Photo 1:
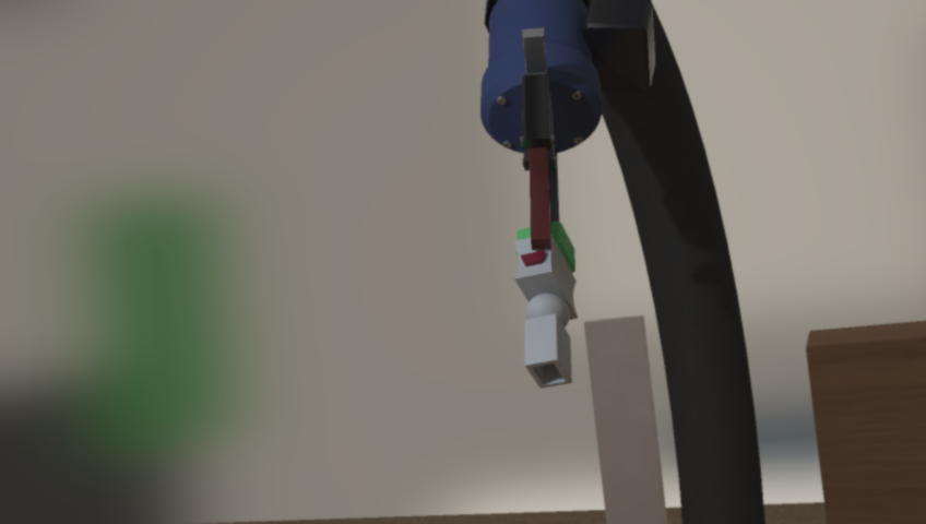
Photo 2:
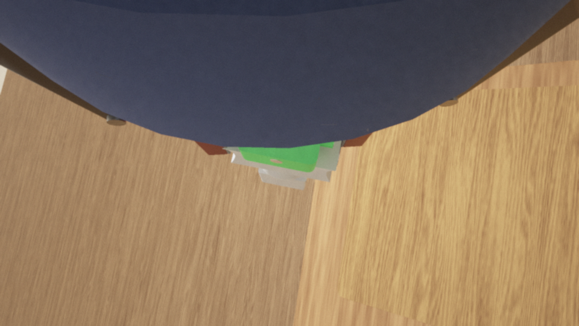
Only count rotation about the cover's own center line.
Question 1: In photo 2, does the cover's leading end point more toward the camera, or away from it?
Away

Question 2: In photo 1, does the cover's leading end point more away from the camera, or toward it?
Toward

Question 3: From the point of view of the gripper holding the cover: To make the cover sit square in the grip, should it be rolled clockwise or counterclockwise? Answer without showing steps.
Counterclockwise

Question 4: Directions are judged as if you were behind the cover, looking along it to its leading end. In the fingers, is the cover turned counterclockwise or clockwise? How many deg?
Clockwise, 15.0°
